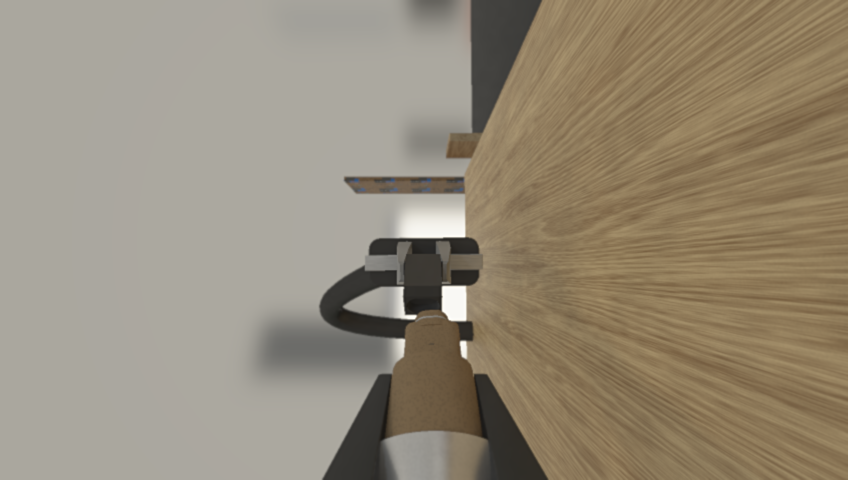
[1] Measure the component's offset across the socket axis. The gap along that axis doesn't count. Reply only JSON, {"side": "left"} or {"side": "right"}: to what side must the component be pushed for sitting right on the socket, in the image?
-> {"side": "left"}
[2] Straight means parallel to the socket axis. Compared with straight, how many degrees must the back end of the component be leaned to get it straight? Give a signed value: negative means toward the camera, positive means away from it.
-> +9°
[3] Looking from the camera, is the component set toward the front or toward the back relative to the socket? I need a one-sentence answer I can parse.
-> It is set toward the front.
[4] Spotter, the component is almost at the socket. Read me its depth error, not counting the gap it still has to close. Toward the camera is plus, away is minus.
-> +4 mm
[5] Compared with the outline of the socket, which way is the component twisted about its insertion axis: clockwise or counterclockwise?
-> It's twisted counterclockwise.
